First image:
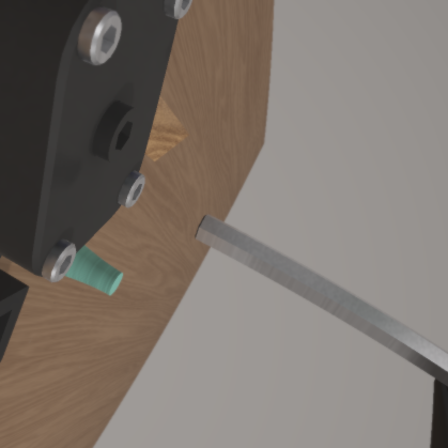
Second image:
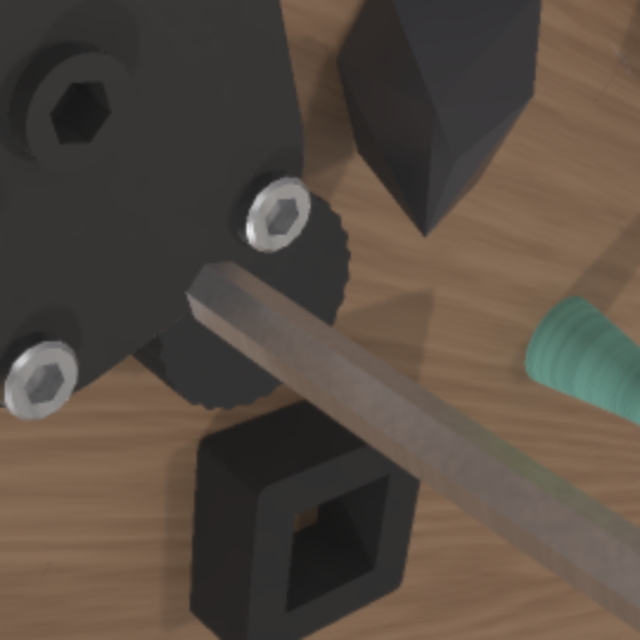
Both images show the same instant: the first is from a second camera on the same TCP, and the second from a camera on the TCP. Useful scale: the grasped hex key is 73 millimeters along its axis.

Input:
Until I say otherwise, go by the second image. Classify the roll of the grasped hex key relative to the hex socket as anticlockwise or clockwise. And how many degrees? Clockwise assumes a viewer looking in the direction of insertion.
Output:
0°
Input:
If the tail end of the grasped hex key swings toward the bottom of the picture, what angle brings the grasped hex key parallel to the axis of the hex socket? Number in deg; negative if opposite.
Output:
1
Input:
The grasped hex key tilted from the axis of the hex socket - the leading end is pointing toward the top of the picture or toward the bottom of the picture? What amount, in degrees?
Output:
1° down
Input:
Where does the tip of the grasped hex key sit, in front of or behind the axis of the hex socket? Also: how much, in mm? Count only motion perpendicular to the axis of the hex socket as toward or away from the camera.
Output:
6 mm behind
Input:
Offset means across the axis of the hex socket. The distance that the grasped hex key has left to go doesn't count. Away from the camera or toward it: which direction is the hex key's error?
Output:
Away from the camera.
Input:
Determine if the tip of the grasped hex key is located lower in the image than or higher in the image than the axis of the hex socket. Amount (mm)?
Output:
4 mm lower
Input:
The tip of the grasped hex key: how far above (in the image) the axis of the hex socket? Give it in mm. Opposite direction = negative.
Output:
-4
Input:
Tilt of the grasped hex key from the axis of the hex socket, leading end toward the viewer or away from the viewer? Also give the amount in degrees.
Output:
2° away
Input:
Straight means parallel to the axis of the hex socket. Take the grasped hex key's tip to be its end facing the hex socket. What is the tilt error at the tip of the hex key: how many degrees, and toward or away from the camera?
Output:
2° away from the camera
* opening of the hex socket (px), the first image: [124, 135]
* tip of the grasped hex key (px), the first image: [200, 225]
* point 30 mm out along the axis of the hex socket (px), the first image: [318, 238]
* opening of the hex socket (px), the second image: [81, 113]
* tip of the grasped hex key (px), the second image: [211, 288]
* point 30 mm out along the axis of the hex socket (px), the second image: [359, 298]
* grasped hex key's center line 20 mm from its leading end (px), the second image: [420, 432]
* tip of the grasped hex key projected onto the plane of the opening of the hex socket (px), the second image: [94, 201]
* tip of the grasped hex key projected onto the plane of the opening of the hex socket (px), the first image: [111, 178]
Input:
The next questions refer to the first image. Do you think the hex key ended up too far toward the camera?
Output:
No
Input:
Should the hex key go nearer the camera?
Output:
Yes
